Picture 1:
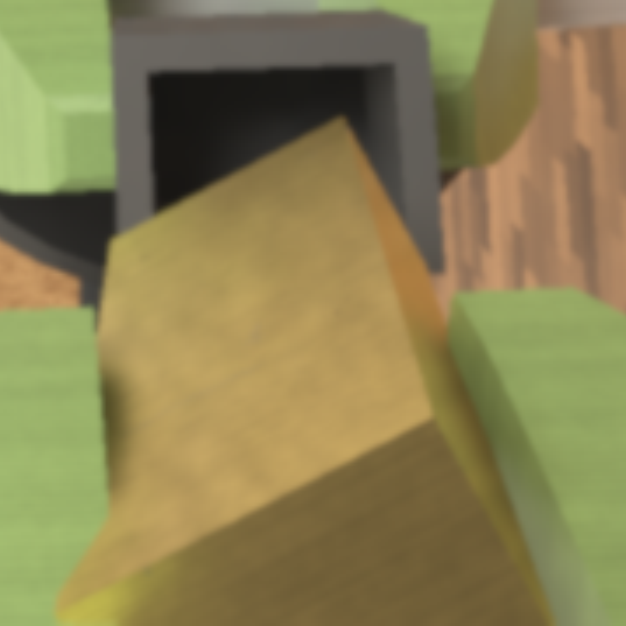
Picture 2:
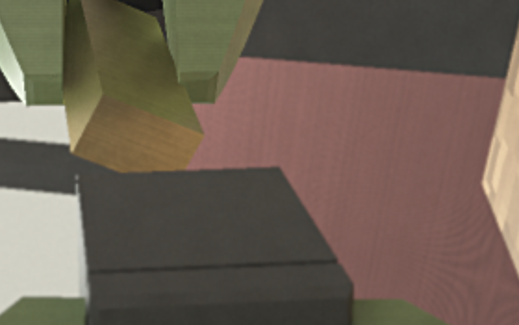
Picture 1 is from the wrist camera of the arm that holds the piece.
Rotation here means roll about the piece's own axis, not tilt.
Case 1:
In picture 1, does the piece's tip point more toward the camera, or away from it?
away
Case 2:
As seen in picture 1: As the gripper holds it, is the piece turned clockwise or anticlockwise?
anticlockwise
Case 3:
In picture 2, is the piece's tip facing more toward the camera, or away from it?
toward
